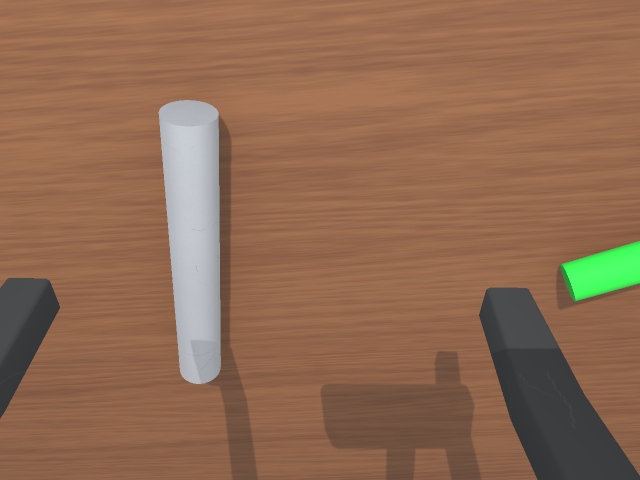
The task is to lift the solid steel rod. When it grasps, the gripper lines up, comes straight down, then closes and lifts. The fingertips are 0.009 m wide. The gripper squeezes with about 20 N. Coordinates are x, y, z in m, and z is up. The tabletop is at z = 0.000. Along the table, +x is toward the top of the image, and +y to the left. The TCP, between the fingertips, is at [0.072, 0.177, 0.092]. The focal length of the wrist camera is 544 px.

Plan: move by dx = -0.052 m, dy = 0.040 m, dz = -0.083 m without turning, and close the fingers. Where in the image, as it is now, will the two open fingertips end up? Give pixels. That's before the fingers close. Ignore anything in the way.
[76, 241] and [309, 246]

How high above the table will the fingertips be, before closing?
0.009 m

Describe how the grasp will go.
It's held firmly, and lifts cleanly.

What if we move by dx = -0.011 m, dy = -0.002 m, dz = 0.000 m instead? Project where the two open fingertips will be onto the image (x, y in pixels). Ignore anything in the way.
[79, 328] and [484, 335]

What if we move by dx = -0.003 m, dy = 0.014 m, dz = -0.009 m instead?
[11, 276] and [410, 284]

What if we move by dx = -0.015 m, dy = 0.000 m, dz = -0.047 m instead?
[131, 220] and [437, 226]

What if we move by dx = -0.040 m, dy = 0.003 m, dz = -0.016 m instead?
[111, 355] and [434, 361]
